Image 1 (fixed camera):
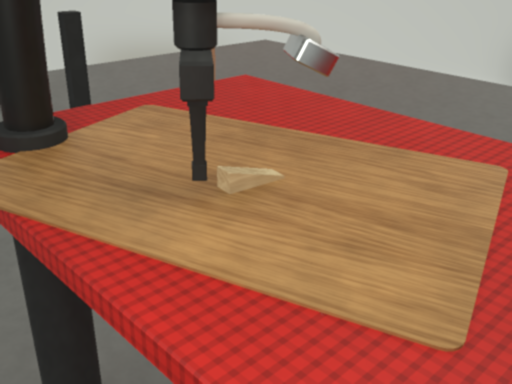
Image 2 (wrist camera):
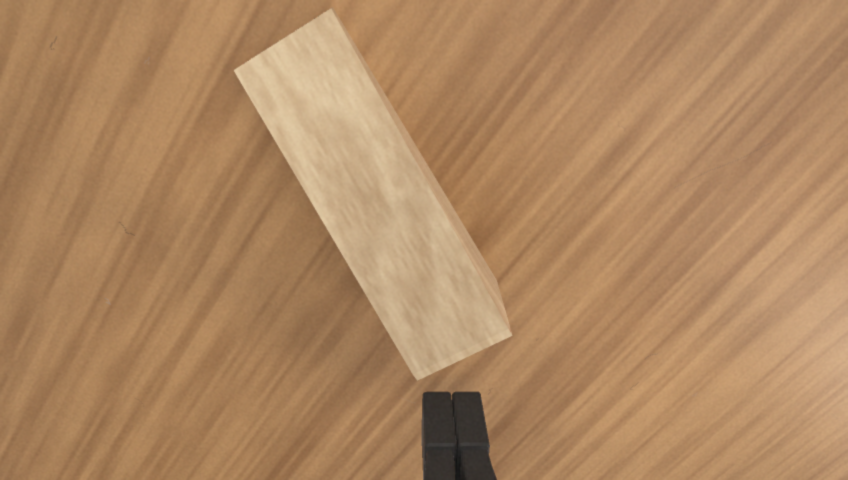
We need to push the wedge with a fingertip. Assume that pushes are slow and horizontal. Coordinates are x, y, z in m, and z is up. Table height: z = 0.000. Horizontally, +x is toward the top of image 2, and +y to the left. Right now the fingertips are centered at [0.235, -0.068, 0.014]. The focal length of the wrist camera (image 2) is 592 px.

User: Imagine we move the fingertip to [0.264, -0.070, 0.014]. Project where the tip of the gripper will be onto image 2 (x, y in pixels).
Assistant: [463, 317]

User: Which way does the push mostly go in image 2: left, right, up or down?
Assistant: up

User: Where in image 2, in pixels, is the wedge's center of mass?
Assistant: [400, 231]

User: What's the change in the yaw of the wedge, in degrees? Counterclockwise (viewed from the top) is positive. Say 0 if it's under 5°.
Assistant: 8
